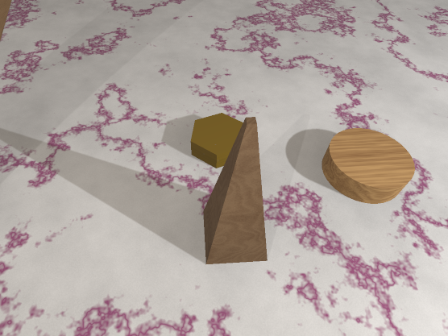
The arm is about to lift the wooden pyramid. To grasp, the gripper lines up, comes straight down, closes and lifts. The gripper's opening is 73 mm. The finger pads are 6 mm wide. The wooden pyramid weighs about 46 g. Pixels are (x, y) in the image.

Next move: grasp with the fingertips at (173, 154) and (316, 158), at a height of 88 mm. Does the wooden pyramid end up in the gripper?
Yes
